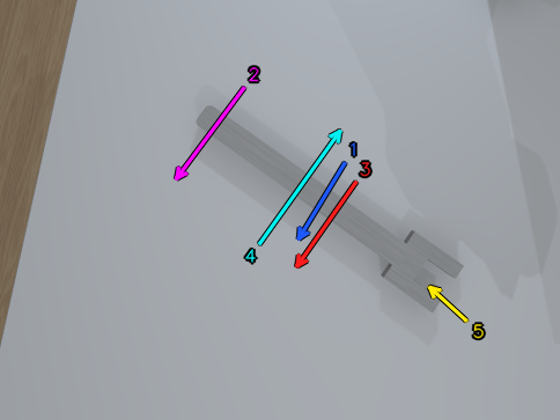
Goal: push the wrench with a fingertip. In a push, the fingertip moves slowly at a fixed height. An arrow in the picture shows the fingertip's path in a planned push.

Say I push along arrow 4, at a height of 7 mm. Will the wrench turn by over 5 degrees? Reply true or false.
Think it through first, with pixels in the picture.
The push goes from [259, 243] to [339, 131].
In the picture, it goes mostly up.
The center of mass is at [333, 207].
The push's line passes left of the center of mass.
Pushing up, left of the center of mass, turns it clockwise.
Answer: true
